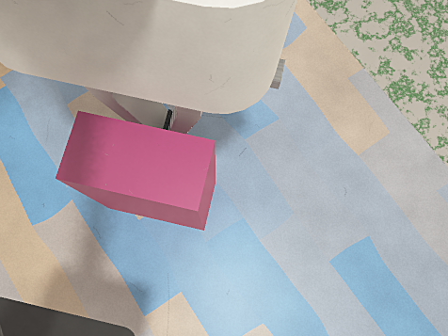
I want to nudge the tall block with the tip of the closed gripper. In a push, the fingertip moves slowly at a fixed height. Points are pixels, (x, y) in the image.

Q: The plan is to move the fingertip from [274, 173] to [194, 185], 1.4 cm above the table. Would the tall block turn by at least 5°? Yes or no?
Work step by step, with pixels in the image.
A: In the image, it goes mostly left.
The center of mass is at [151, 180]. Projected to the push's height, it's at [159, 190].
The push's line passes through the center of mass.
Pushing left, through the center of mass, slides it with almost no turn.
Answer: No
